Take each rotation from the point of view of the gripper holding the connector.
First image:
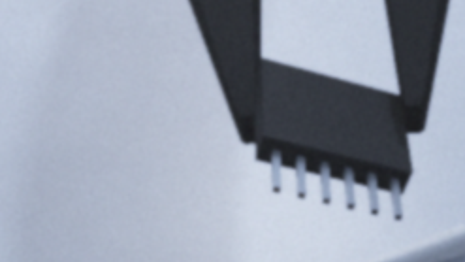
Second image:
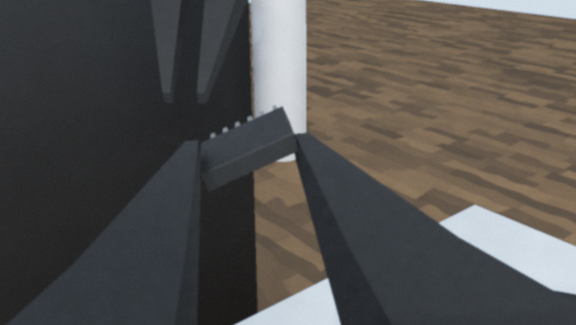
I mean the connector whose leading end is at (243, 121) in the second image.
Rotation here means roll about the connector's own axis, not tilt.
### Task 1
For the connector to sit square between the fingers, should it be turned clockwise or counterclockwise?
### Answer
clockwise
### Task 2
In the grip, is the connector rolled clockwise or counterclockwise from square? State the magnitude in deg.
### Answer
22 degrees counterclockwise
